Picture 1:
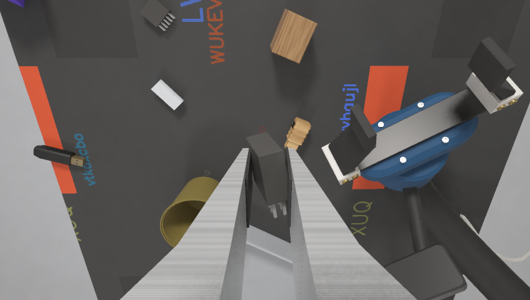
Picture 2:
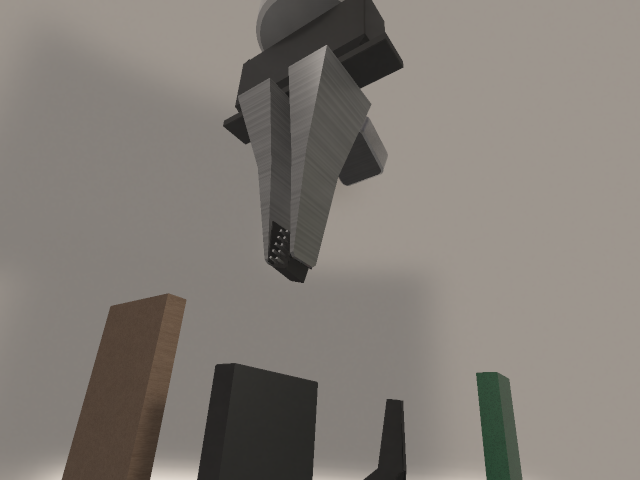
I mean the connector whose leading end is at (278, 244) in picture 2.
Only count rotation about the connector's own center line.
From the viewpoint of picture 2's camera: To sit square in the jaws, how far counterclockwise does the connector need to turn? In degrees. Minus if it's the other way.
16

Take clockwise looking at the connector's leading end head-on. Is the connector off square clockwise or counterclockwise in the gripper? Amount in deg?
Clockwise, 16 deg

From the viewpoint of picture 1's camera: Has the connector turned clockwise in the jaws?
No
